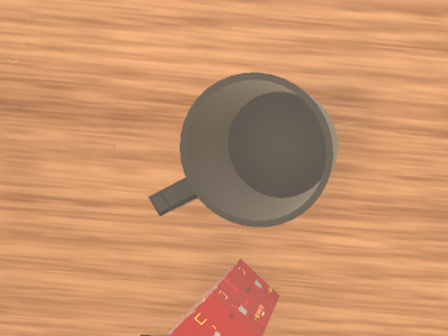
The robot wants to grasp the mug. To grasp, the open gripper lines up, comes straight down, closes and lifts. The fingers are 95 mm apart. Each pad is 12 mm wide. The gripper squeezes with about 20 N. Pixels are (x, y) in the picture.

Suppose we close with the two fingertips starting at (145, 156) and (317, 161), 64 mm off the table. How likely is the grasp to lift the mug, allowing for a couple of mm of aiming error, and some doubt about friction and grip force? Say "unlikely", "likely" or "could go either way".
unlikely
